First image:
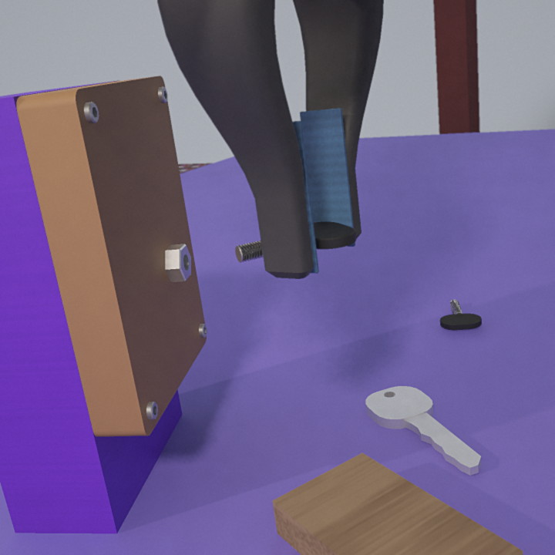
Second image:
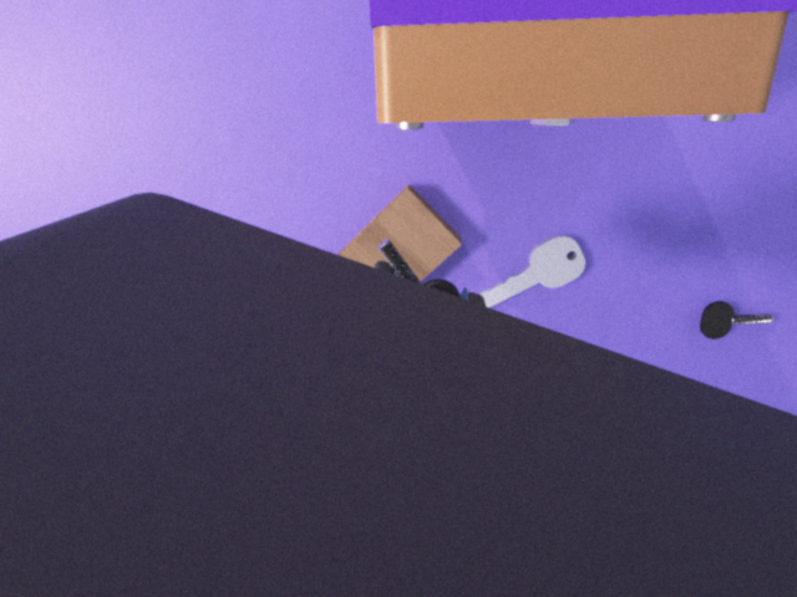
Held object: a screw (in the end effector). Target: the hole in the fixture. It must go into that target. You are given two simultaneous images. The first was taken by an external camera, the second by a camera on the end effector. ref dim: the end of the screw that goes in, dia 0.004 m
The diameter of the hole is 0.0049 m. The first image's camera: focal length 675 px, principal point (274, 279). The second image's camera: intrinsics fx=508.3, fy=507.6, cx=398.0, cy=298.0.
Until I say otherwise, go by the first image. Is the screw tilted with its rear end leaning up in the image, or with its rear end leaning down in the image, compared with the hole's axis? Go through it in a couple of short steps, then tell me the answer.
Tip at (238, 254)
20 mm back along its center line: (317, 236)
If it were straight, that would be at (328, 247)
The difference has a component of 12.9 px up in the image
At about 4.48 px/mm, that's 12.9 / 4.48 = 2.9 mm
Its rear end leans asin(2.9 / 20) = 8° that way, so its tip points down in the image
So: up
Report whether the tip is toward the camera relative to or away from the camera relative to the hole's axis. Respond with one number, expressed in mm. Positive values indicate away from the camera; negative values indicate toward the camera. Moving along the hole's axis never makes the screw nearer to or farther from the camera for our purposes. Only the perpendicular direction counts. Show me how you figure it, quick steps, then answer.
The first image: tip at (238, 254), hole at (186, 262)
The second image: tip at (383, 243), hole at (552, 124)
Let g be the gap along the axis, d the offset away from the first image's camera, and s the offset downward in the first image
s ≈ -1.1 mm
In the first image it looks 11.5 mm out along the axis: 0.95 g + 0.31 d = 11.5
In the second image it looks -39.7 mm across the axis (right is positive): 0.87 d - 0.49 s = -39.7
Solving: g = 27.2 mm, d = -46.3 mm
So: -46.3
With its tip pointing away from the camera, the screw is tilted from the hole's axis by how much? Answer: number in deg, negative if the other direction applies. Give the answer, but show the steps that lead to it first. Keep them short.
If it were straight, the screw would be seen about 76° from end-on
It's seen about 110° from end-on
Its rear end leans 110 - 76 = 34° away from the camera, so its tip points toward the camera
So: -34
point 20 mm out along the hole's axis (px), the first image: (252, 257)
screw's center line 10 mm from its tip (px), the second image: (405, 273)
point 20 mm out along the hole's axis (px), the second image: (546, 201)
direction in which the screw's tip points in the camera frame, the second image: [-0.59, -0.75, -0.30]
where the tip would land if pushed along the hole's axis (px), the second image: (378, 133)
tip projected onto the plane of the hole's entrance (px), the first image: (122, 262)
